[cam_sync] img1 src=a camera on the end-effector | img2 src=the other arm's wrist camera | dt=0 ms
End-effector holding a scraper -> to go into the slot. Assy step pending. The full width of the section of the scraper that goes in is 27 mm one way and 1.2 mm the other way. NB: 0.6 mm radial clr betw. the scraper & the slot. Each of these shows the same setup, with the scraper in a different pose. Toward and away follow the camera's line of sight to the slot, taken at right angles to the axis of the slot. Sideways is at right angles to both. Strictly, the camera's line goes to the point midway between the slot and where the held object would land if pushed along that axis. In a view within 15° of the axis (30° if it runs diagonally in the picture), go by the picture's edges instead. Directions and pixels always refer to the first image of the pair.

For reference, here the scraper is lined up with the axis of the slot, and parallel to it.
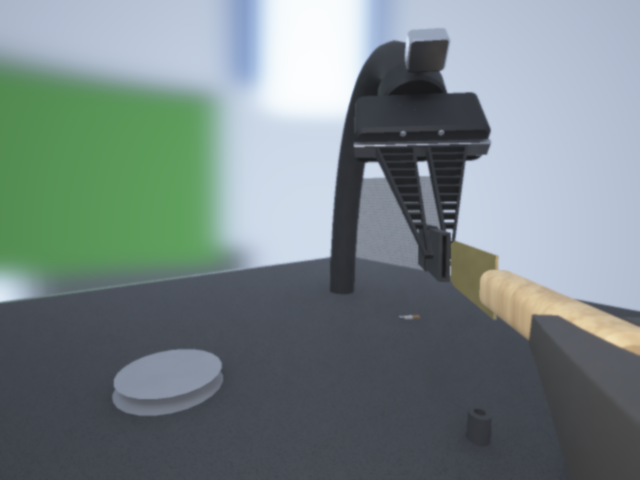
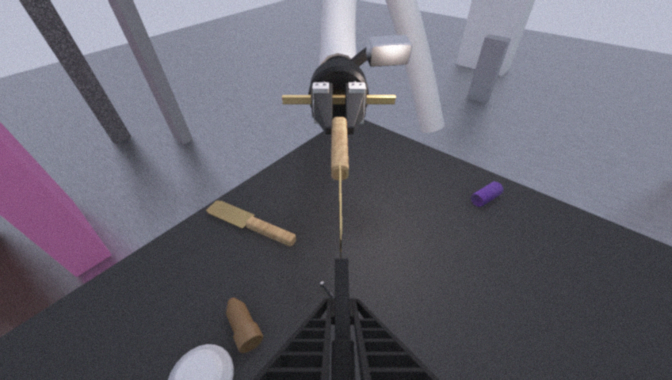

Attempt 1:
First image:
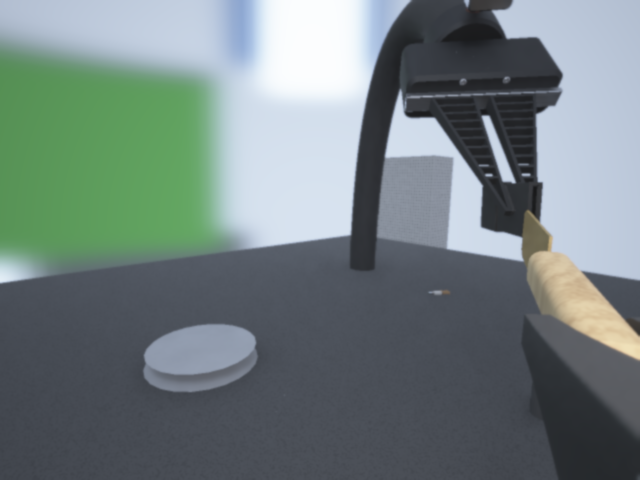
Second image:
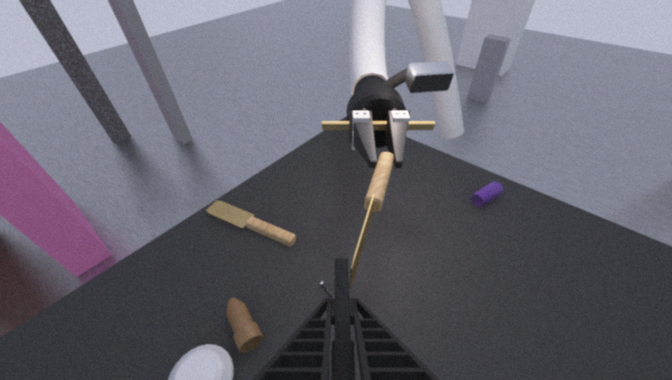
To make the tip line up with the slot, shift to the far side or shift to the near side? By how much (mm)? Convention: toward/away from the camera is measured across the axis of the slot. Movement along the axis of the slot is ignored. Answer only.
far side, 4 mm
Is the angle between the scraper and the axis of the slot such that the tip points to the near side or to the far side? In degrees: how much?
far side, 15 degrees
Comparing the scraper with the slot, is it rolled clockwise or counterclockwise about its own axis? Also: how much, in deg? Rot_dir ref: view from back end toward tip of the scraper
0 degrees
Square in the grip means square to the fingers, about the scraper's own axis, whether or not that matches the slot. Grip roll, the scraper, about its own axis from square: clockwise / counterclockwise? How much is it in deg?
counterclockwise, 1 degree
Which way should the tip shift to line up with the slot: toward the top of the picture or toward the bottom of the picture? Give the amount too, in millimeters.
up, 13 mm
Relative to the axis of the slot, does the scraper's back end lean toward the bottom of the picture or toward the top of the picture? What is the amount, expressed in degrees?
down, 9 degrees
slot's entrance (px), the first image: (534, 210)
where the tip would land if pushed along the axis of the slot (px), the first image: (521, 230)

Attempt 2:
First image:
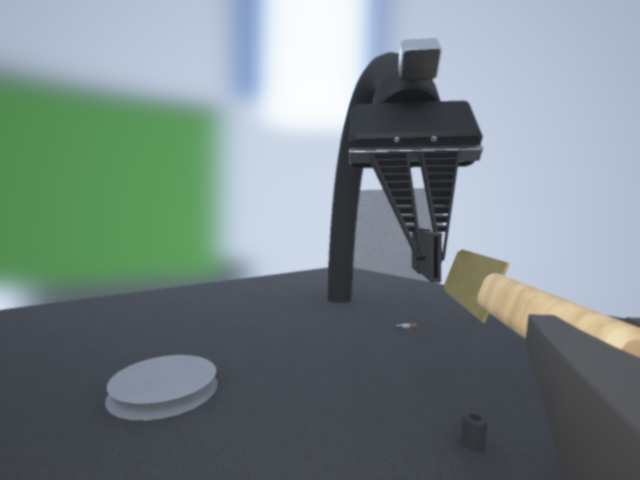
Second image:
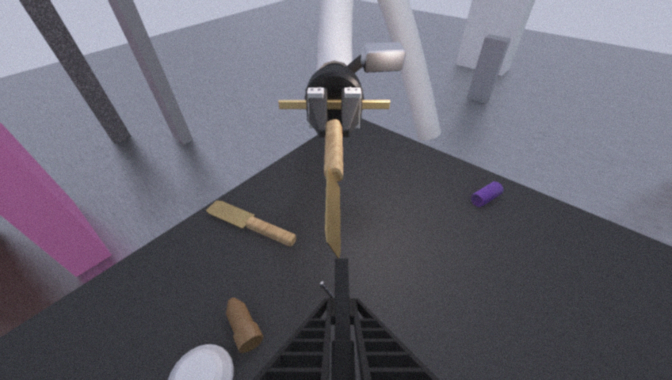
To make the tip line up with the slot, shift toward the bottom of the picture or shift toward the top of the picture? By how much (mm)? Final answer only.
up, 4 mm
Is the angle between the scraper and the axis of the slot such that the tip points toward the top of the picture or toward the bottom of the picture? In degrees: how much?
0 degrees
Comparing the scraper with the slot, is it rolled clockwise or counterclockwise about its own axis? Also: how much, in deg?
clockwise, 20 degrees
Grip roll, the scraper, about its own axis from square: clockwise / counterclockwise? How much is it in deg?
clockwise, 20 degrees
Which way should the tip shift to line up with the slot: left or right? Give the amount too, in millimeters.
left, 5 mm
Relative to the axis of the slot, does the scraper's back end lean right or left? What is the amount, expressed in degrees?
0 degrees
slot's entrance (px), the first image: (436, 257)
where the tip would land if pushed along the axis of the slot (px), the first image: (443, 264)

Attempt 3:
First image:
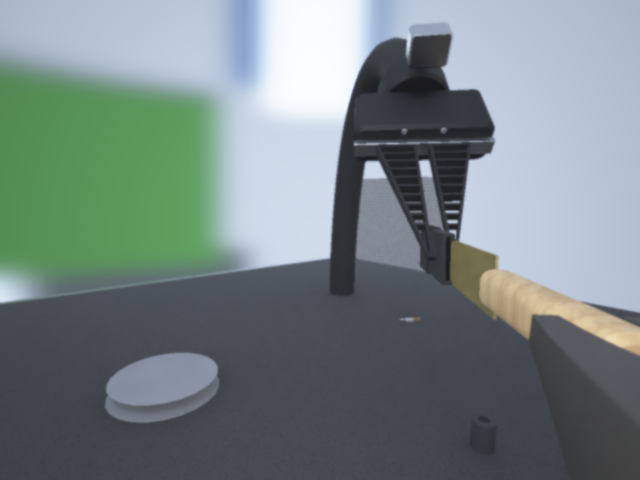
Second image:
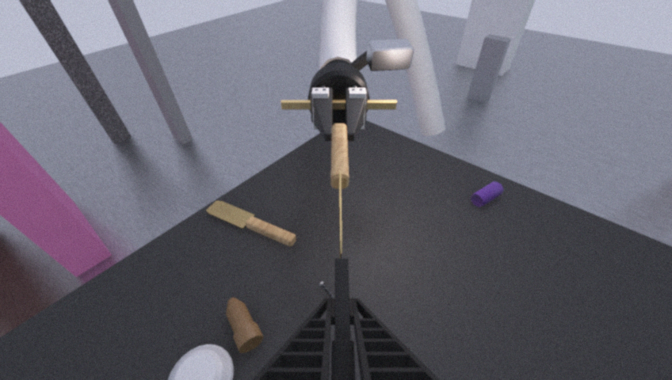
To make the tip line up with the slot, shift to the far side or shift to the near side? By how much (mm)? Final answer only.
0 mm
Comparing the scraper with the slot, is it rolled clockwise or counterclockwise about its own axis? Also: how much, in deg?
0 degrees
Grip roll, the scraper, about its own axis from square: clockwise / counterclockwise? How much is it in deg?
0 degrees
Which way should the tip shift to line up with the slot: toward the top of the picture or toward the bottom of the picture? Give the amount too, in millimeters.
0 mm
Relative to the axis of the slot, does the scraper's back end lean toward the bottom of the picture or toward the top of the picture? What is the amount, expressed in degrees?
0 degrees
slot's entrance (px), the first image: (448, 259)
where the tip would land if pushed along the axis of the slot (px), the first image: (448, 259)
